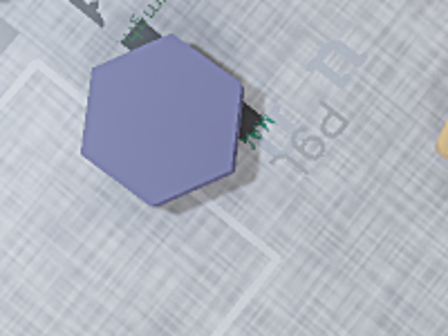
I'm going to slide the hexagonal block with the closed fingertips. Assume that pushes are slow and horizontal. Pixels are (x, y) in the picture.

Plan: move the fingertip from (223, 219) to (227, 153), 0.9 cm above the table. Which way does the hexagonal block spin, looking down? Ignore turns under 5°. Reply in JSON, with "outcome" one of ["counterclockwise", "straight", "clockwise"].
{"outcome": "counterclockwise"}

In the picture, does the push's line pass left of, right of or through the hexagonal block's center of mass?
Right of it
